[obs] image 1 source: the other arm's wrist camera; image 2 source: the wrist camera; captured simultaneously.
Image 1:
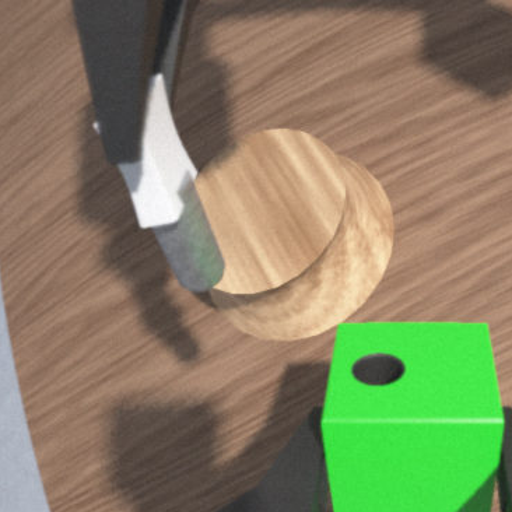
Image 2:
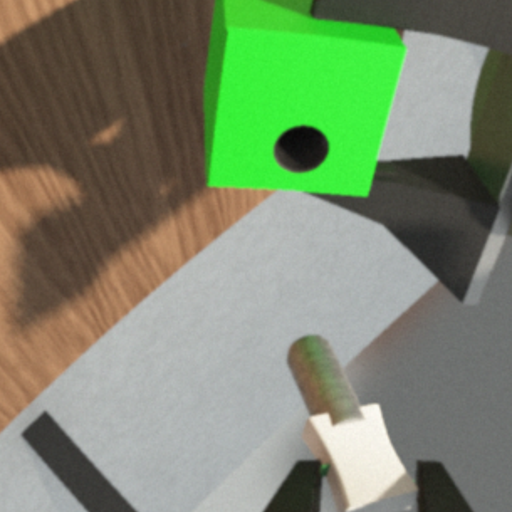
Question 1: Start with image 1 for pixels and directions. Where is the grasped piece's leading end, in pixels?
(204, 277)

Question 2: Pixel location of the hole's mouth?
(378, 368)

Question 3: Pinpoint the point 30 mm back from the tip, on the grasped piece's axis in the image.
(149, 148)

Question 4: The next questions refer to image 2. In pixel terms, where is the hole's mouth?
(301, 149)

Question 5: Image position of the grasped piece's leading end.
(306, 347)

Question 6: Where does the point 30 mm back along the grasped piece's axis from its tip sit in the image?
(360, 464)

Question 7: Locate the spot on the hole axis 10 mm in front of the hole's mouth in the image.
(307, 173)

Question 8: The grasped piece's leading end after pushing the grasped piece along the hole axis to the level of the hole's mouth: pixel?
(292, 273)

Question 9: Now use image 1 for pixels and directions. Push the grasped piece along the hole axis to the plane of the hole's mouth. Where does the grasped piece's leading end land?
(227, 379)

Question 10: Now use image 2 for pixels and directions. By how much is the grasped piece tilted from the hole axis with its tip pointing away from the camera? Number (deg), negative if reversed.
-10

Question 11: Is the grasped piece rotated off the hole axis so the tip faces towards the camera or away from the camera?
Towards

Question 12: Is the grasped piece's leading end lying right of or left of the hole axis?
Left

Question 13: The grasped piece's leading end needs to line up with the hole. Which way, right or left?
Right

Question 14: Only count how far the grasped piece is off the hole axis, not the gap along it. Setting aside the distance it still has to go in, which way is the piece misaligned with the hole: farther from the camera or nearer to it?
Farther

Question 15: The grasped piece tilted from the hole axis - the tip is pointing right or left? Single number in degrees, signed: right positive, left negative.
-11

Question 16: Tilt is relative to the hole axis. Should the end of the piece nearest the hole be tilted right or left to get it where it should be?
right

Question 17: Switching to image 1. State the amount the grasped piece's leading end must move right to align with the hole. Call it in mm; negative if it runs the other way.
32.7
